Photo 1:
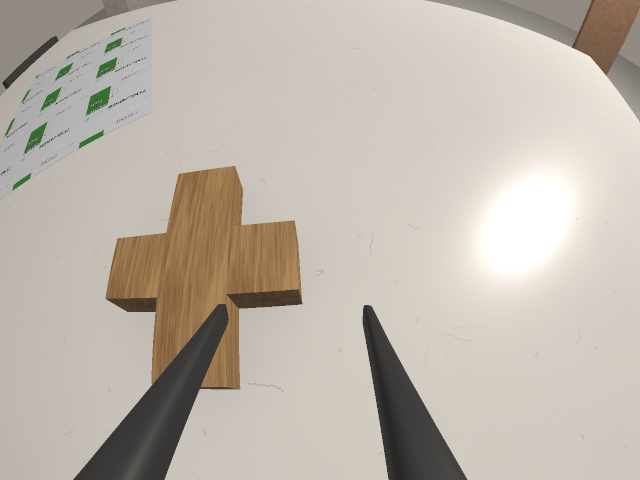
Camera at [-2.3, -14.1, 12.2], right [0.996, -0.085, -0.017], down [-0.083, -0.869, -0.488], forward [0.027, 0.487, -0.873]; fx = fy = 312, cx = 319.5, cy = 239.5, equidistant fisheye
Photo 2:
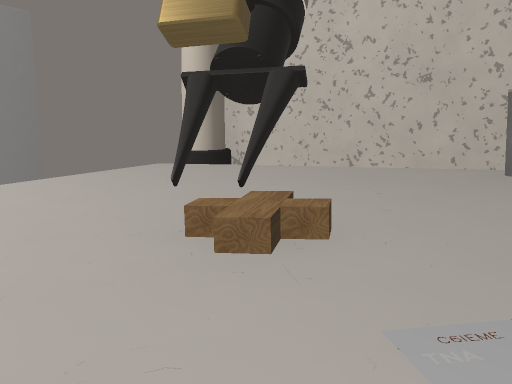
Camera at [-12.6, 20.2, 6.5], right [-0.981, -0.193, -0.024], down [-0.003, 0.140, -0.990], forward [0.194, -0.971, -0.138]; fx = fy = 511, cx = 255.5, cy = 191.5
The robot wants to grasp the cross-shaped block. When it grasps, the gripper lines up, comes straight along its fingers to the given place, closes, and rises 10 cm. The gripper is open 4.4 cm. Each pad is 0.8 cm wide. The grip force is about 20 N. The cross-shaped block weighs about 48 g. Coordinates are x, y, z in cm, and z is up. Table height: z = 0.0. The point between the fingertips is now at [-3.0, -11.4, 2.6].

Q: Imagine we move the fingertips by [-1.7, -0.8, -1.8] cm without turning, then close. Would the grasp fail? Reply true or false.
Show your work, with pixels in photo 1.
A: Open fingertips: [200, 346] and [314, 351]
Their height above the table: 0.9 cm
Way in: a finger hits the cross-shaped block at [184, 385].
Answer: true

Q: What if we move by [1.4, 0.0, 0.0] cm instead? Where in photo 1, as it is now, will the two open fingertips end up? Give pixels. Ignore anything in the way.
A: [267, 310] and [403, 308]
